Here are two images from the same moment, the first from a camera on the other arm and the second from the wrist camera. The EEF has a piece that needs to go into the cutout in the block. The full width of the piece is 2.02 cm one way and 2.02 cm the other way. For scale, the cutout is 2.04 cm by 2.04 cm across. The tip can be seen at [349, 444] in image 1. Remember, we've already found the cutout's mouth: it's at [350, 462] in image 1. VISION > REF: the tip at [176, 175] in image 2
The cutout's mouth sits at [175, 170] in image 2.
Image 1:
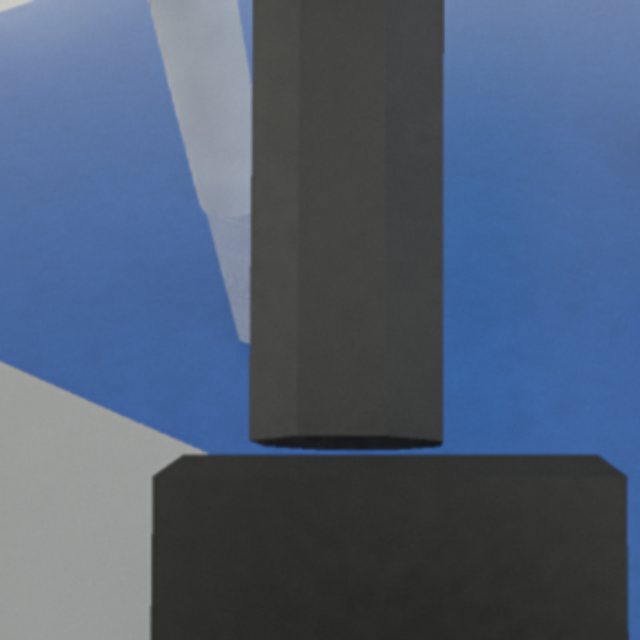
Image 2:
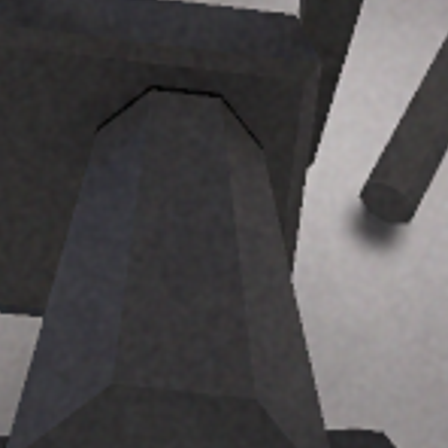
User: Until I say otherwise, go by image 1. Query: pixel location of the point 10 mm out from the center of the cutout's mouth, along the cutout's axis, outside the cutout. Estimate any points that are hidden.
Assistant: [350, 371]
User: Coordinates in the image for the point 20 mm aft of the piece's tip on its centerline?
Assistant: [350, 262]
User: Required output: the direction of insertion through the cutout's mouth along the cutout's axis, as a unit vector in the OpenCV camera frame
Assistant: [0.00, 1.00, -0.04]
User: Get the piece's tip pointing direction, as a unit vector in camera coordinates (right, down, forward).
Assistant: [0.00, 1.00, -0.03]
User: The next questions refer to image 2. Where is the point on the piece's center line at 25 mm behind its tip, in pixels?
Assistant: [174, 242]
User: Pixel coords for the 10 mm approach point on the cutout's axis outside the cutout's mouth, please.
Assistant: [175, 193]
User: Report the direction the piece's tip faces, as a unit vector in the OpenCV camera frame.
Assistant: [-0.02, -0.18, 0.98]
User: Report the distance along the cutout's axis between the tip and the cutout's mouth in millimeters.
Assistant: 2.0 mm
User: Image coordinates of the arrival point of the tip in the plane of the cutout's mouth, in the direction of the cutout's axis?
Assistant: [176, 170]
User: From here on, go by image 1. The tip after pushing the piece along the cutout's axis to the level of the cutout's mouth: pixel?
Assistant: [349, 462]
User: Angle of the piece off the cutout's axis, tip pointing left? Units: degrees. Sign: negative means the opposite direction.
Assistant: 0
